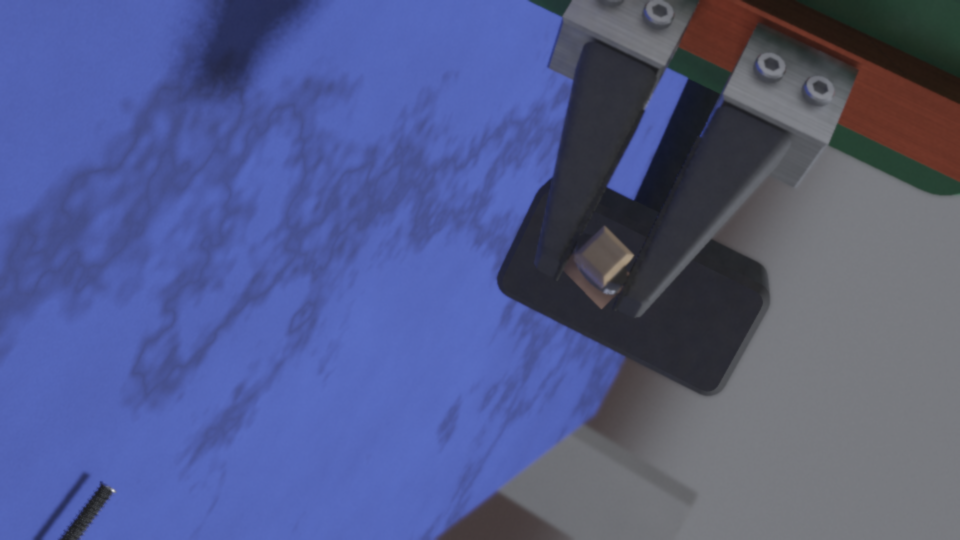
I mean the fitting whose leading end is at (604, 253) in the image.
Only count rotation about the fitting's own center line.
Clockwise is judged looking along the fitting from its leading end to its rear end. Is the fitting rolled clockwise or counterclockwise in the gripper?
Clockwise
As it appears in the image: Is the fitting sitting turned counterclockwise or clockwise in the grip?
Clockwise
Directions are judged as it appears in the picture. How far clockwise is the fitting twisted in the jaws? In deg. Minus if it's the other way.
19
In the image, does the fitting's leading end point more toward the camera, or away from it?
Toward
